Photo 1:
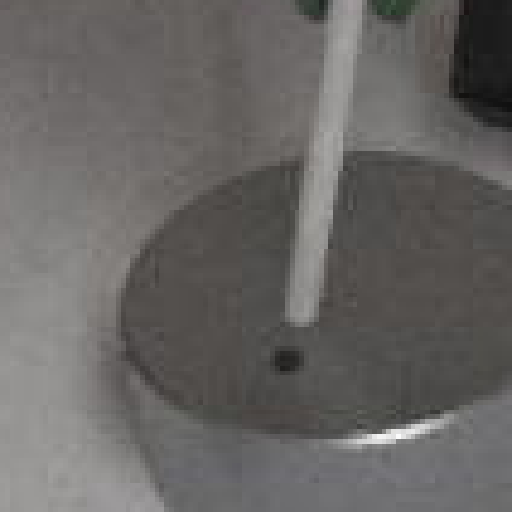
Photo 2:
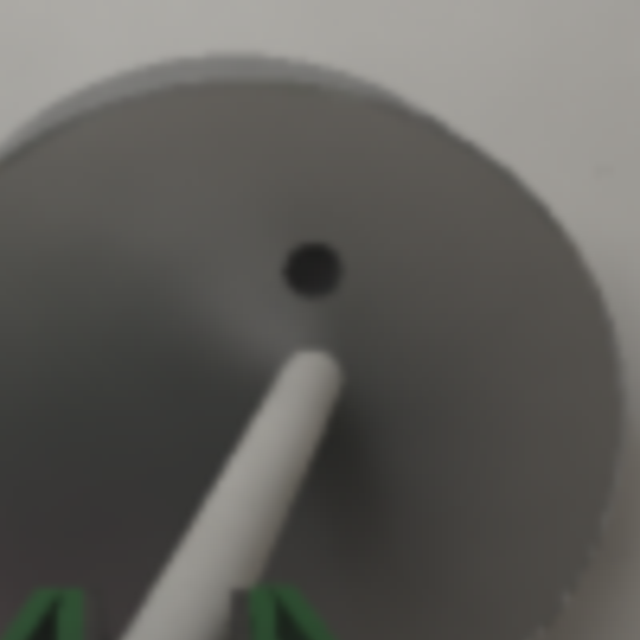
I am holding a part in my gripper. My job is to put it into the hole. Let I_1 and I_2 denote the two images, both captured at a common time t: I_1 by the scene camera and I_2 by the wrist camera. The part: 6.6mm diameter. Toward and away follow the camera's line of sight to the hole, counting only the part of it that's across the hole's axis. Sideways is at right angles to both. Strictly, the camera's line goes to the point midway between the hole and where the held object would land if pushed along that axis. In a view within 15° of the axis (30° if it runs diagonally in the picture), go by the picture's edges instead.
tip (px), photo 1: (300, 312)
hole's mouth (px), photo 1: (288, 360)
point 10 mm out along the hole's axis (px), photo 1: (282, 319)
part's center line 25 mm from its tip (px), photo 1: (315, 214)
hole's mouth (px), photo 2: (313, 270)
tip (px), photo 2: (312, 377)
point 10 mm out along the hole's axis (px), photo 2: (322, 289)
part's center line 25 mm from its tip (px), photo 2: (279, 443)
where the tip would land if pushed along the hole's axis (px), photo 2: (311, 375)
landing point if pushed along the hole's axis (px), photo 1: (300, 316)

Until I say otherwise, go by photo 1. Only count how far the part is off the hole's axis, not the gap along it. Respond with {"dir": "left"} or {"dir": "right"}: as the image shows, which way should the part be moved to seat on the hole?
{"dir": "left"}

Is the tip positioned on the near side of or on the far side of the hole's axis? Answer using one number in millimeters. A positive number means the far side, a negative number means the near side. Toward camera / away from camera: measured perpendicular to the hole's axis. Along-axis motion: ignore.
12.3

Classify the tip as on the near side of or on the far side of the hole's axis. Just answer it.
far side

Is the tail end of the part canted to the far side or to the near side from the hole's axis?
near side

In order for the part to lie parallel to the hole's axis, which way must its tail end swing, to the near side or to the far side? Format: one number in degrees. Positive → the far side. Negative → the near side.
4

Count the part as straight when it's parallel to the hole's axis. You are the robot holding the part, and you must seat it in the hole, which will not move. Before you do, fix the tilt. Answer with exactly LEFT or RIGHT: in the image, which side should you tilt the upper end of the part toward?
LEFT

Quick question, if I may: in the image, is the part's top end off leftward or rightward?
It is off 12° rightward.

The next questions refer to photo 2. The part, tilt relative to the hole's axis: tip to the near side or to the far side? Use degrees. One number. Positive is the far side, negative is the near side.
5
